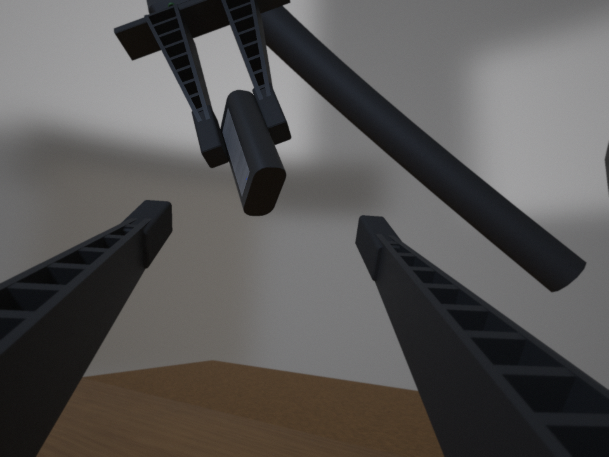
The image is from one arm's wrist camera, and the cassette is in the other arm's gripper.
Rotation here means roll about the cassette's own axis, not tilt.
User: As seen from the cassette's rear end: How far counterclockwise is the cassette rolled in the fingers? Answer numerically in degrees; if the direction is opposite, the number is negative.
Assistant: 32
